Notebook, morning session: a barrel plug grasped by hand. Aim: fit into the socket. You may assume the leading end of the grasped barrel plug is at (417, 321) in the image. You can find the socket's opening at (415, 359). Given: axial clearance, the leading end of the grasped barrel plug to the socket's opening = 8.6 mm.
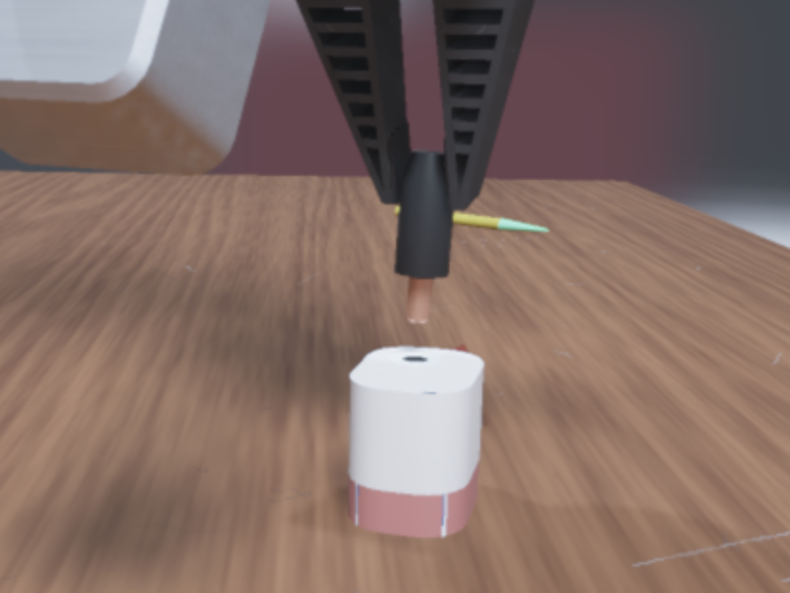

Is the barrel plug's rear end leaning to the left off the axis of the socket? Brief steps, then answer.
Tip at (417, 321)
30 mm back along its center line: (428, 188)
If it were straight, that would be at (421, 188)
The difference has a component of 6.5 px to the right
At about 4.55 px/mm, that's 6.5 / 4.55 = 1.4 mm
Its rear end leans asin(1.4 / 30) = 3° that way, so its tip points to the left
Answer: no

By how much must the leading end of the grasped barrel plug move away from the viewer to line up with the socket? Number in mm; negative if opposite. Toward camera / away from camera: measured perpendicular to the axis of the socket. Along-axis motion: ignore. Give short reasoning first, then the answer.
Tip at (417, 321), socket at (415, 359)
Gap along the axis ≈ 8.6 mm
Pushed straight in, it lands at (416, 358)
Its miss has a component of 1.2 px away from the viewer
Scale that way ≈ 1.22 px/mm
Offset = 1.2 / 1.22 = 1.0 mm
Answer: -1.0
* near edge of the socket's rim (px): (415, 363)
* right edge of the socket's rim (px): (428, 359)
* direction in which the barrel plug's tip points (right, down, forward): [-0.07, 0.98, 0.17]
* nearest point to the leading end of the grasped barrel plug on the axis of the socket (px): (416, 322)
